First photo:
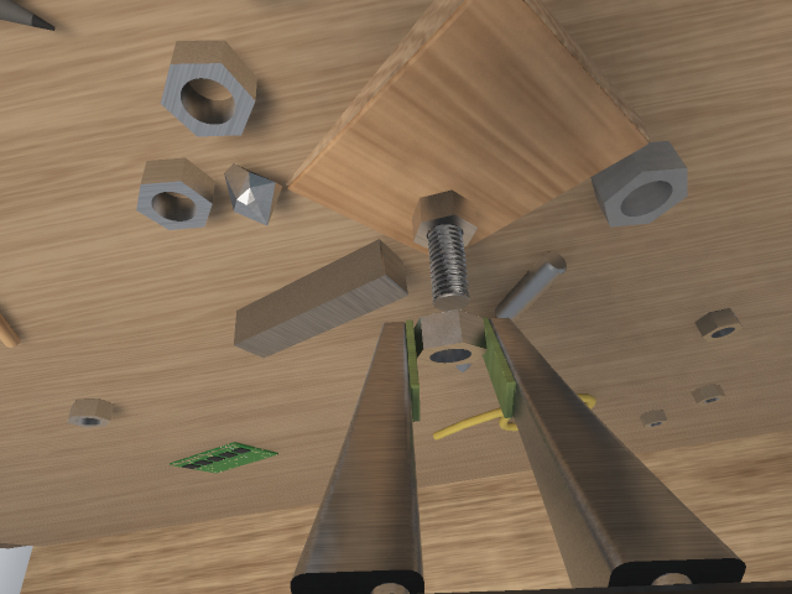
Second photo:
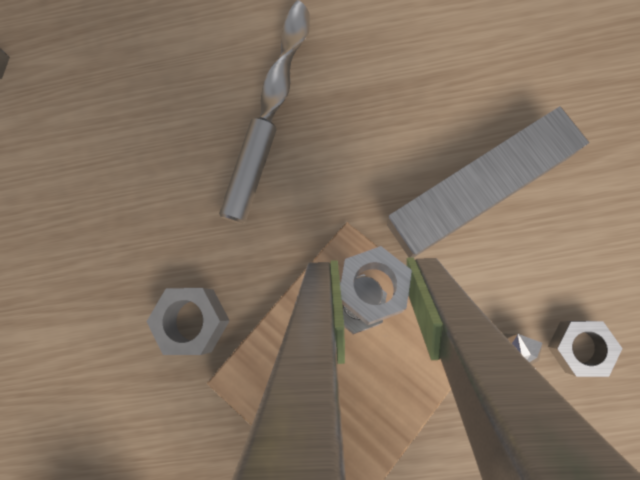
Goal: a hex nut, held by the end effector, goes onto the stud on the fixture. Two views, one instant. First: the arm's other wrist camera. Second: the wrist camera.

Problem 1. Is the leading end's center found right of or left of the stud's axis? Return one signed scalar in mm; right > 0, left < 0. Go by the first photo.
-2

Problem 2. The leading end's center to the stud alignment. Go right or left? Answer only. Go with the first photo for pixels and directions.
Right

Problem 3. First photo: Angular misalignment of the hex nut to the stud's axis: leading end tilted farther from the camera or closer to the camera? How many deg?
Closer, 1°
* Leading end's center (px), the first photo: (446, 324)
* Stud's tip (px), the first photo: (451, 303)
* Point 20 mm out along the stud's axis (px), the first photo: (457, 365)
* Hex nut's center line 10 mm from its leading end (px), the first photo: (450, 355)
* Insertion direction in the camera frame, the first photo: [-0.03, -0.89, 0.46]
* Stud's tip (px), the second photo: (364, 293)
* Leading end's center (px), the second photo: (373, 289)
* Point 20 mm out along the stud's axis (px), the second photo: (370, 283)
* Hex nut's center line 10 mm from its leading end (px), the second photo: (375, 283)
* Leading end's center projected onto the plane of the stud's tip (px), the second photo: (371, 292)
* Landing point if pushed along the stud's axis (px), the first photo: (444, 304)
